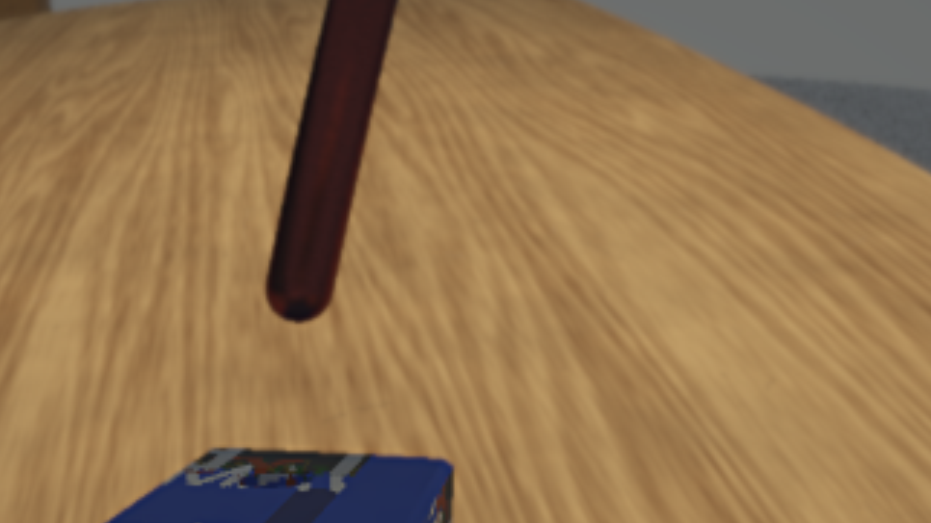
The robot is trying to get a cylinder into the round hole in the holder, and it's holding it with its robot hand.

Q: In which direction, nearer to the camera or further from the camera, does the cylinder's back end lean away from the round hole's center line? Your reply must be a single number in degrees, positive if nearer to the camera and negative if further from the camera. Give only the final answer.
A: -6
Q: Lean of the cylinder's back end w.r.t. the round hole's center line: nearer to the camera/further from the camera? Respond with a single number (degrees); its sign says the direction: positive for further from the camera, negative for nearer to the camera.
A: 6
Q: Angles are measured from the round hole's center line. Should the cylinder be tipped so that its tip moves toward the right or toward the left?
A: Its tip should move toward the right.
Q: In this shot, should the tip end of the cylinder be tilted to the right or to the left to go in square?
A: It should be tilted to the right.
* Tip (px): x=292, y=322
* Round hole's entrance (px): x=273, y=477
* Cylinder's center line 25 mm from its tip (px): x=356, y=28
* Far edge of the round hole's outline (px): x=273, y=468
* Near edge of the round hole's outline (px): x=273, y=486
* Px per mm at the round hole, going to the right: 12.1
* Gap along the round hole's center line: 12.8 mm
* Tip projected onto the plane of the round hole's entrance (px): x=293, y=474
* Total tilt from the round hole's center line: 12°
